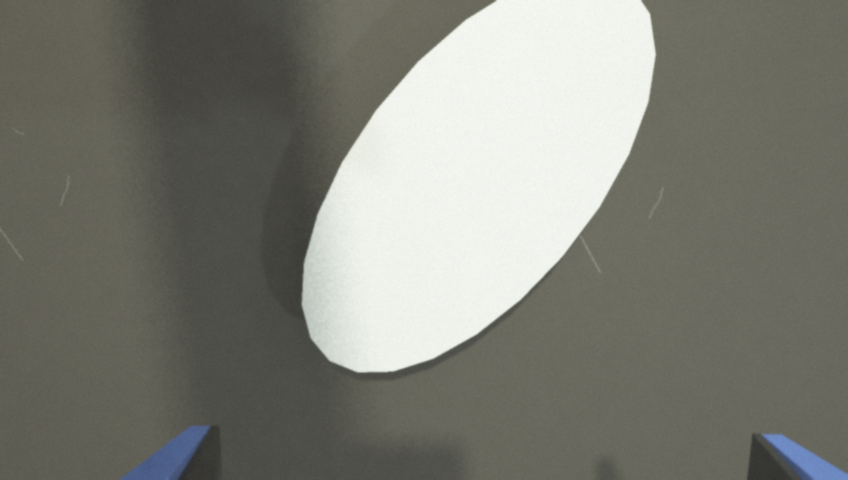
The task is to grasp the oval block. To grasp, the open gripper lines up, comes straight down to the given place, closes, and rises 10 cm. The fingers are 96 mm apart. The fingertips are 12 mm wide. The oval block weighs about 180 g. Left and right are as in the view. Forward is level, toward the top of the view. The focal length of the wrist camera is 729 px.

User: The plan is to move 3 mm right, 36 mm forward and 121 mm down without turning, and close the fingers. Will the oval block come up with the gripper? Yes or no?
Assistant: Yes

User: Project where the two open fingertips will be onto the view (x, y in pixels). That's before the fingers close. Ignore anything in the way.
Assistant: [327, 171] and [614, 174]

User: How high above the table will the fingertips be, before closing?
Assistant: 6 mm
